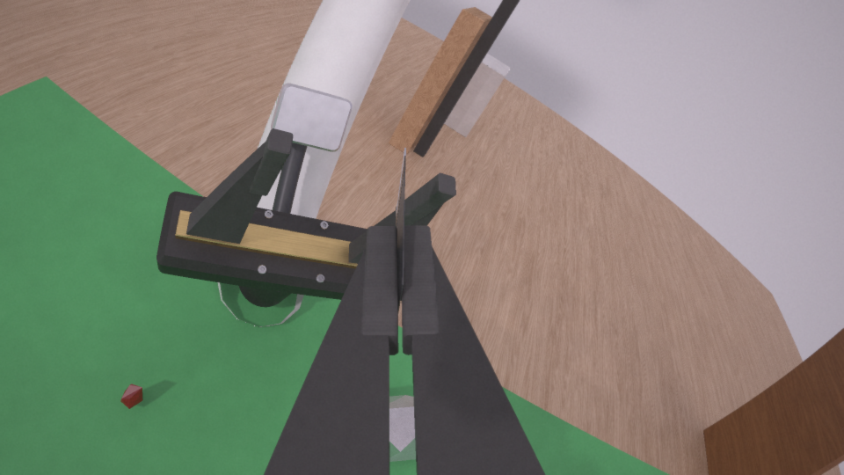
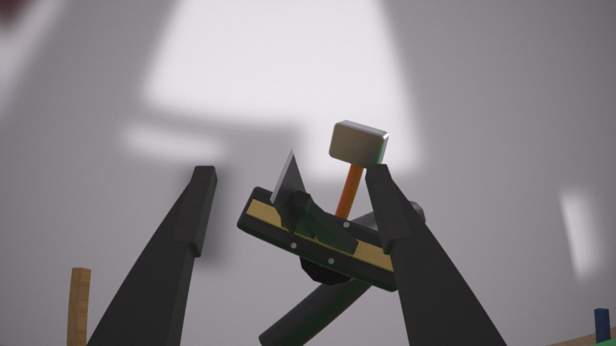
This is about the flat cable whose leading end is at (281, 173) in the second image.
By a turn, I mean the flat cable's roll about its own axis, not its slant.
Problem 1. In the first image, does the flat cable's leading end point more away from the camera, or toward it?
away

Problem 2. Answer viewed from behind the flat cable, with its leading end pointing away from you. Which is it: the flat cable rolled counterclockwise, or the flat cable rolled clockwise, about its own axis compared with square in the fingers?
clockwise

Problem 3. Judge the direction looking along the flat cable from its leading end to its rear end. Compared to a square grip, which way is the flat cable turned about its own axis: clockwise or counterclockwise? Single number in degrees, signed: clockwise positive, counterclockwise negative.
-6
